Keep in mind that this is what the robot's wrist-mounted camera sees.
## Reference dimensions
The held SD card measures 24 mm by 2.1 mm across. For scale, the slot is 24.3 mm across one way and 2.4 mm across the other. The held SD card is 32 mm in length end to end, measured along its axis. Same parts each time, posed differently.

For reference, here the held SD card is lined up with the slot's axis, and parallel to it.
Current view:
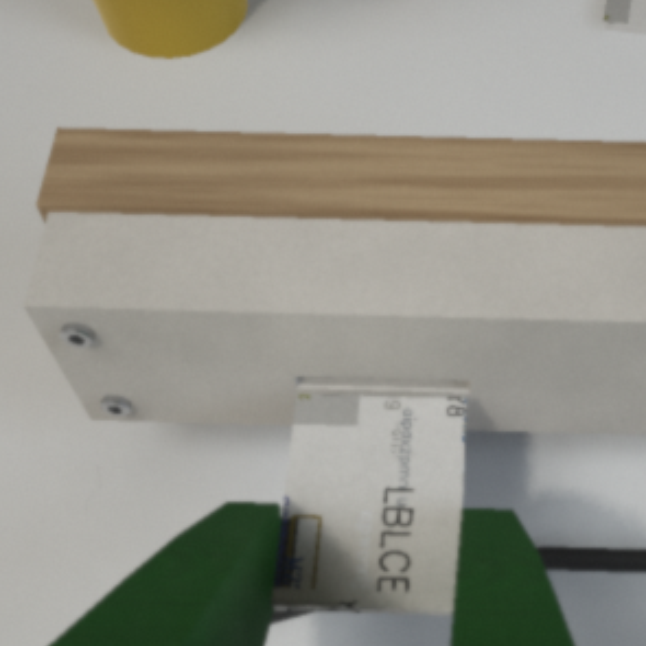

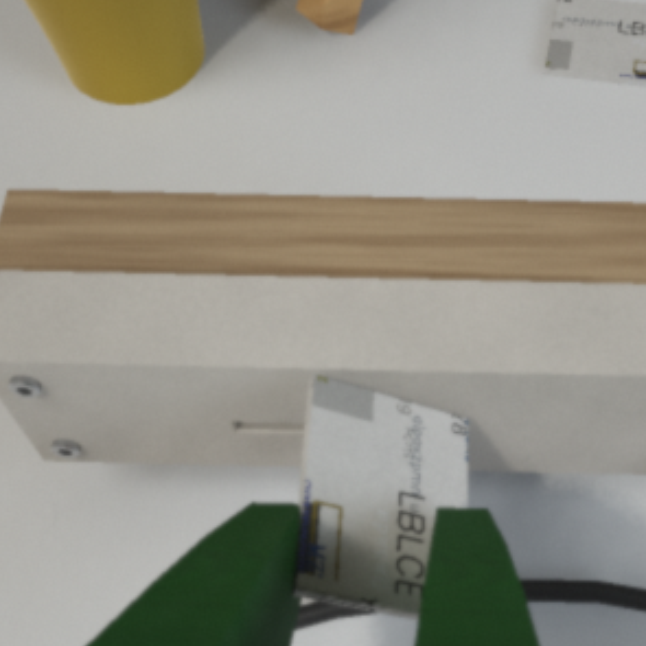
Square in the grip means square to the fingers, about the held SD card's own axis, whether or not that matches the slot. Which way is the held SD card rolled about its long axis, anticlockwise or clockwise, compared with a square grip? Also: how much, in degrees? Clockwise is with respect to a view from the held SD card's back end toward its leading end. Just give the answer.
clockwise, 29°

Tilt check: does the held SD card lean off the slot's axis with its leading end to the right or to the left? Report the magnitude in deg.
left, 1°

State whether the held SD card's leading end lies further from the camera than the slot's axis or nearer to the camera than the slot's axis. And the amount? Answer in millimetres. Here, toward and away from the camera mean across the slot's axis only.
nearer, 13 mm

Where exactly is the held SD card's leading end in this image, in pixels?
(390,399)

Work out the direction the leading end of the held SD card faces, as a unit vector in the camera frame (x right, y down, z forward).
[0.00, -0.88, 0.47]

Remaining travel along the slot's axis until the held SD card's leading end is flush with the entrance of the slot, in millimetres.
1 mm

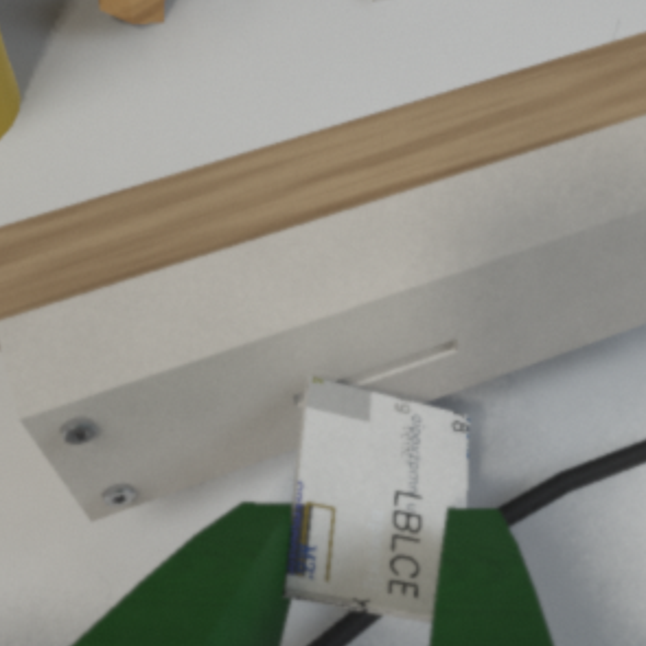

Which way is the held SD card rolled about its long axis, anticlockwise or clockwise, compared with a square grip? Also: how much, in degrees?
clockwise, 24°

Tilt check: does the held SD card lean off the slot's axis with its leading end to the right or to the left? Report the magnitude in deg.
right, 24°

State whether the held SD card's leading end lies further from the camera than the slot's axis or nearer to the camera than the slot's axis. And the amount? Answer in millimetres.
0 mm

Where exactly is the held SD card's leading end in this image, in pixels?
(389,399)

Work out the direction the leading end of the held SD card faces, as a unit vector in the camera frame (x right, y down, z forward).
[0.03, -0.89, 0.46]

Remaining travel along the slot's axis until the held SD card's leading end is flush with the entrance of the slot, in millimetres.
5 mm

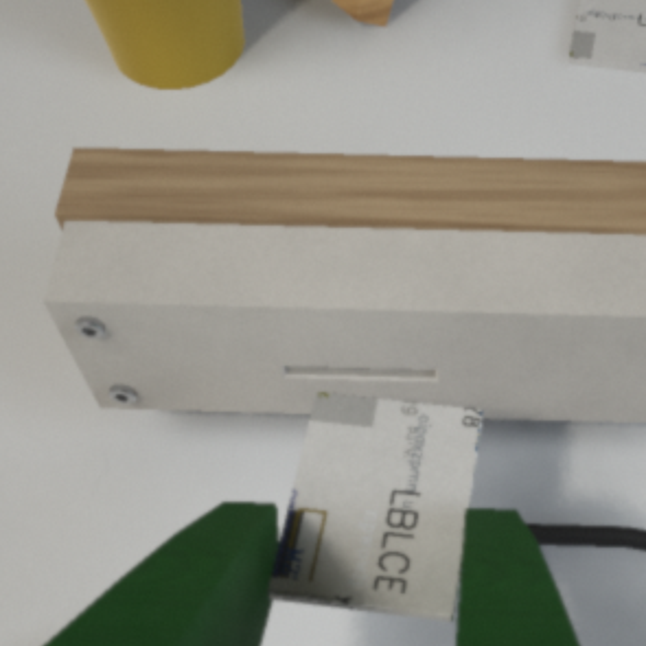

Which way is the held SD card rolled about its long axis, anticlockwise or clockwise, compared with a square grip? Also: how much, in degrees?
0°

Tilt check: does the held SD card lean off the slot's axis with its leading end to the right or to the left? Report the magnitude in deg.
right, 6°

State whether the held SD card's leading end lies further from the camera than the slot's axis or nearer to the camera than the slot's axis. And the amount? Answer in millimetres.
nearer, 15 mm

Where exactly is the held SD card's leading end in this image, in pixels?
(399,403)

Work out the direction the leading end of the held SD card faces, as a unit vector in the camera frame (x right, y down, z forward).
[0.13, -0.86, 0.50]

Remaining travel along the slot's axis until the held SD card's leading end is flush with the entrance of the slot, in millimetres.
15 mm

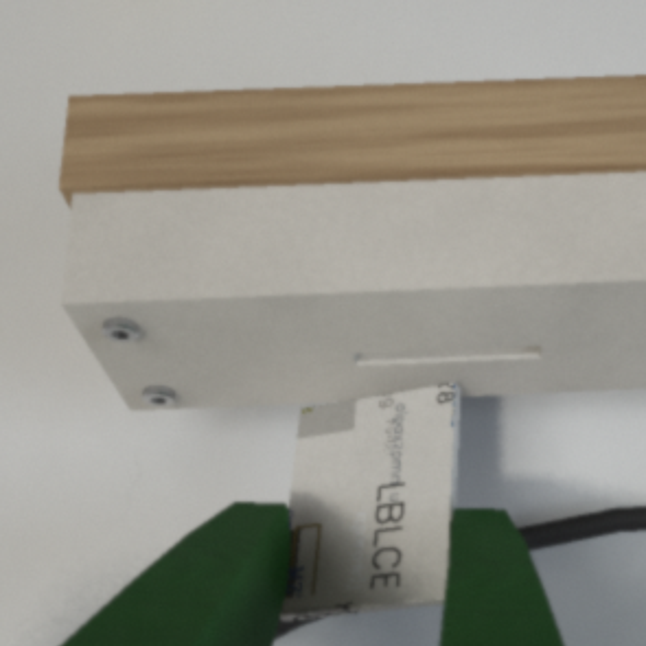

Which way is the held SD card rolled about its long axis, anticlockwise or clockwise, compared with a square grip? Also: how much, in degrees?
anticlockwise, 20°

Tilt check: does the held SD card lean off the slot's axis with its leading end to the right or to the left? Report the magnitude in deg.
right, 5°

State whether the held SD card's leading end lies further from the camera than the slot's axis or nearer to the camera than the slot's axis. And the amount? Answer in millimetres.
further, 11 mm

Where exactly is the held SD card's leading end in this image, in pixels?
(378,398)

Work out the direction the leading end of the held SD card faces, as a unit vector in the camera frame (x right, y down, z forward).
[0.03, -0.89, 0.46]

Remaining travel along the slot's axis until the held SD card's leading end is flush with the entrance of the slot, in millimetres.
1 mm
